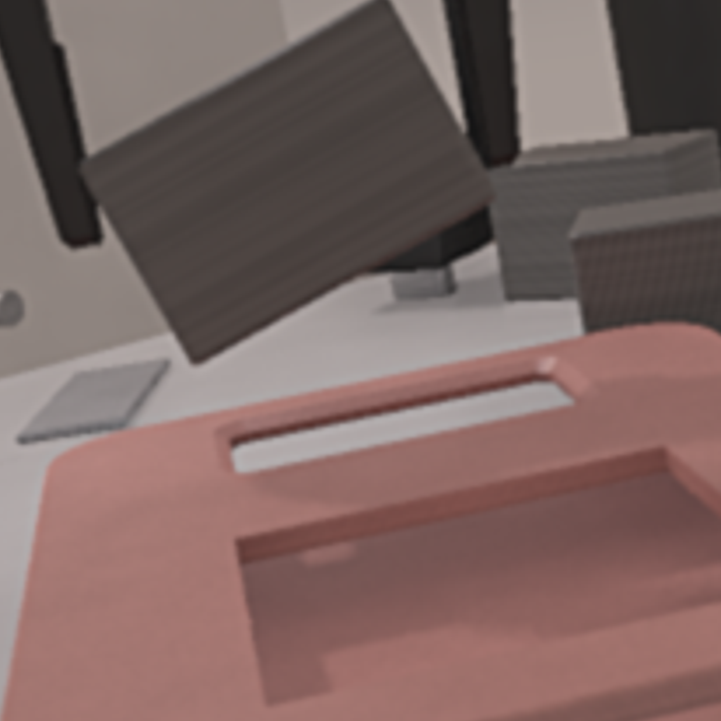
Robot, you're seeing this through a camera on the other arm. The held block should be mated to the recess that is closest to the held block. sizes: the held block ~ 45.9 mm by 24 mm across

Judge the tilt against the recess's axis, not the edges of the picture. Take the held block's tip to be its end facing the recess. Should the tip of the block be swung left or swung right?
It should be swung left.

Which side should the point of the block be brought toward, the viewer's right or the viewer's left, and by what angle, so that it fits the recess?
The viewer's left, 19.2°

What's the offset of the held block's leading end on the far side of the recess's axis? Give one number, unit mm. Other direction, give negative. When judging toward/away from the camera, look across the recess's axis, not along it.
-1.6

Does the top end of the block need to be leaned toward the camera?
Yes

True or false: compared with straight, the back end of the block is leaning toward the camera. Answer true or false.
false

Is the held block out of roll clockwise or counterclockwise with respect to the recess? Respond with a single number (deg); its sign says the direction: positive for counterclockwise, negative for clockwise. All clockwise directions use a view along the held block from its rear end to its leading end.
-6.3

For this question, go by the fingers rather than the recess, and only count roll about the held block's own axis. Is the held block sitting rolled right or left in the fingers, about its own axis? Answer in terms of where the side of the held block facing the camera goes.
Left

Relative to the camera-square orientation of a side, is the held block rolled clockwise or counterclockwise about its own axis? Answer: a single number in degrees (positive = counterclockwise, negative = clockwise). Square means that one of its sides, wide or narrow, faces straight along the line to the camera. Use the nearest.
-3.5
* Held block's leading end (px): (349, 277)
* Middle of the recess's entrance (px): (401, 411)
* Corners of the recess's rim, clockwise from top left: (226, 425), (546, 359), (589, 396), (235, 470)
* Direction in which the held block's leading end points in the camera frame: [0.49, 0.87, 0.09]
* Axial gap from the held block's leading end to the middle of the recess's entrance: 20.1 mm
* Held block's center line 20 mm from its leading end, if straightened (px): (322, 132)
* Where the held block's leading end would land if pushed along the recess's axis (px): (375, 419)
